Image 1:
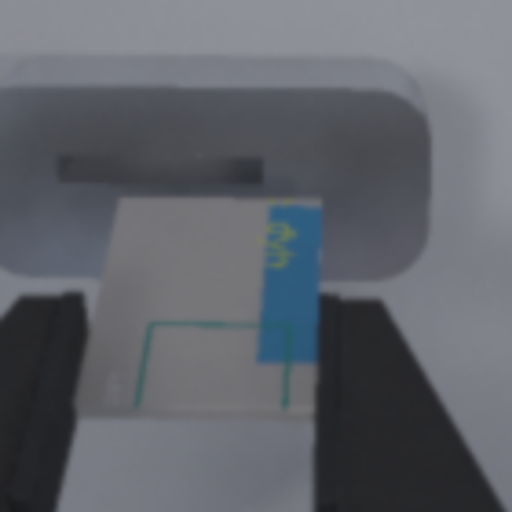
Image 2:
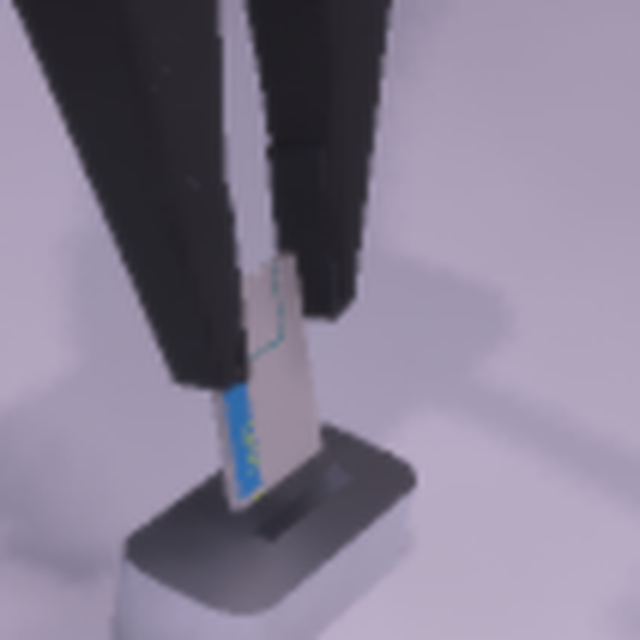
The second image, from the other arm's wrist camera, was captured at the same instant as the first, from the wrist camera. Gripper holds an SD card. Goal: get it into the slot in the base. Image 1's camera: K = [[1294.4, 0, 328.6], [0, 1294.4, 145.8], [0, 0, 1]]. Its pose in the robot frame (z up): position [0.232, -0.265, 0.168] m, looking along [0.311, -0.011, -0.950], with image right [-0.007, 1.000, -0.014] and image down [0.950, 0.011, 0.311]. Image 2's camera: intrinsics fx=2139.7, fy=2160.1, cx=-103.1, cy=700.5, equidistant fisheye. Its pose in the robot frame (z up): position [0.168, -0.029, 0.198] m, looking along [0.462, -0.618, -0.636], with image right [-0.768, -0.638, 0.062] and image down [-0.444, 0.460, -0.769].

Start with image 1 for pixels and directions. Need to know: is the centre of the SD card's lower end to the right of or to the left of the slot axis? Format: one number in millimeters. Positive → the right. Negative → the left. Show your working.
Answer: Leading end at [221, 203], slot at [159, 170]
Gap along the axis ≈ 8.0 mm
Pushed straight in, it lands at [227, 181]
Its miss has a component of 67.8 px to the right
Scale that way ≈ 8.06 px/mm
Offset = 67.8 / 8.06 = 8.4 mm
Answer: 8.4

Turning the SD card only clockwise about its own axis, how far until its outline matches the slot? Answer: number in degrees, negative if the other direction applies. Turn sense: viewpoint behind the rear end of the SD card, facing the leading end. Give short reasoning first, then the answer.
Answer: Across its leading end, its midline runs from [121, 202] to [322, 205]
Matched to the slot, that would run from [121, 202] to [322, 205]
So it's rolled about 0°
Answer: 0

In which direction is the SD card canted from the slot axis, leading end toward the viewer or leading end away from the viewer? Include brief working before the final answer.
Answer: Leading end at [221, 203]
30 mm back along its center line: [197, 399]
If it were straight, that would be at [193, 313]
The difference has a component of 89.5 px away from the viewer
At about 9.09 px/mm, that's 89.5 / 9.09 = 9.8 mm
Its rear end leans asin(9.8 / 30) = 19° that way, so its leading end points toward the viewer
Answer: toward
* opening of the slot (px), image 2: [303, 503]
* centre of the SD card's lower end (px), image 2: [277, 478]
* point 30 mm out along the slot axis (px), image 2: [337, 337]
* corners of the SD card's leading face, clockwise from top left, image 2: [229, 509], [310, 448], [322, 449], [241, 510]
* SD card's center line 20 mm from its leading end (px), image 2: [258, 354]
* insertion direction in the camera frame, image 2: [-0.06, 0.77, 0.64]
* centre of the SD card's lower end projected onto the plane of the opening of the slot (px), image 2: [268, 521]
